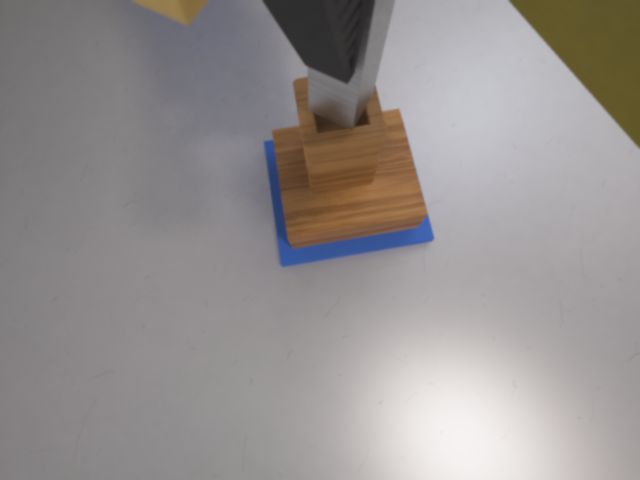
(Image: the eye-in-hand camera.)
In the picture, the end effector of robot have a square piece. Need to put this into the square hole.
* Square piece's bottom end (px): [341, 102]
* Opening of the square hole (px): [338, 105]
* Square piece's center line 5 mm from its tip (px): [342, 93]
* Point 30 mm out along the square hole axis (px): [340, 45]
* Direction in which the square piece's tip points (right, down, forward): [-0.01, 0.27, 0.96]
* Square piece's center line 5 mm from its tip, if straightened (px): [341, 93]
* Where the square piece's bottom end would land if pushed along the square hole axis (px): [341, 106]
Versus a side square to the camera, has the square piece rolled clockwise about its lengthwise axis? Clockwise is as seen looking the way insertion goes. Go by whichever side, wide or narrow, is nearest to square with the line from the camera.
Yes
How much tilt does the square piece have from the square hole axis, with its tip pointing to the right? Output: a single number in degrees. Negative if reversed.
-3
